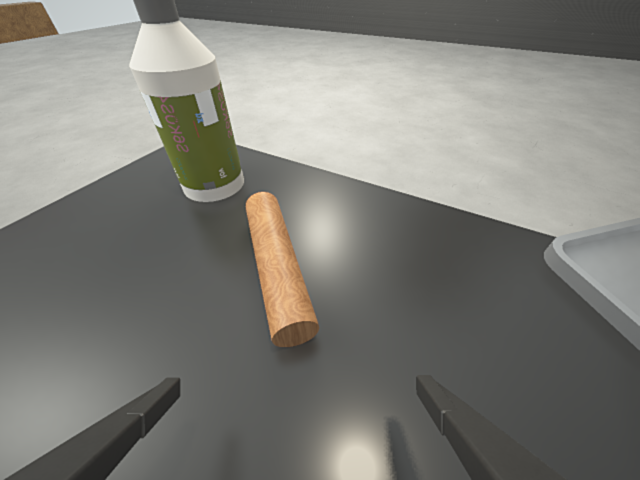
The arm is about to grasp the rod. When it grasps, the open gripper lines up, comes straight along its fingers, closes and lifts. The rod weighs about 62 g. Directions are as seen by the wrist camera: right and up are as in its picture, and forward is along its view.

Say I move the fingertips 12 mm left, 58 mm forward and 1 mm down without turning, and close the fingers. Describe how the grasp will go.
It slips out as the fingers close.

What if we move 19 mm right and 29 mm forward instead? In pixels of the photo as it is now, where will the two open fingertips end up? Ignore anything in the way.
(243, 358) and (433, 356)

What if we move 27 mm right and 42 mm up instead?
(243, 288) and (478, 285)

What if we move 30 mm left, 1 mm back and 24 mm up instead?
(110, 331) and (347, 328)
